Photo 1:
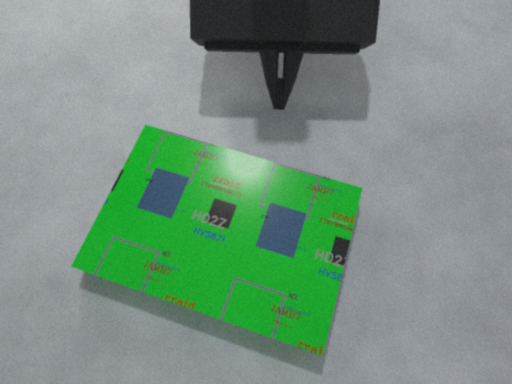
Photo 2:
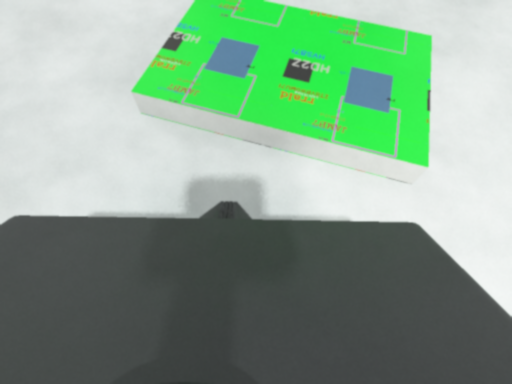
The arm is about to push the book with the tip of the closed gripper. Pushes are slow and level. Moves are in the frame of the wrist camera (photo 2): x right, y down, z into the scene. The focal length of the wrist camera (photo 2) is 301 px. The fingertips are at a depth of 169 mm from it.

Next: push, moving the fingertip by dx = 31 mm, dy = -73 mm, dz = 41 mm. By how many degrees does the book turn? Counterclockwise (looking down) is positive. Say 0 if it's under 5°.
0

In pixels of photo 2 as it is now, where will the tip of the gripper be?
(278, 99)

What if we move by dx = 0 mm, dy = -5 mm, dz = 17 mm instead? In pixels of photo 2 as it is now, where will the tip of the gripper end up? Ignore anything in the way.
(231, 197)

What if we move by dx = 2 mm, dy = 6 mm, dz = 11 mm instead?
(234, 214)

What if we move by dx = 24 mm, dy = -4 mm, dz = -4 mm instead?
(271, 198)

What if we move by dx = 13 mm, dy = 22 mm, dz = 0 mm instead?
(251, 244)
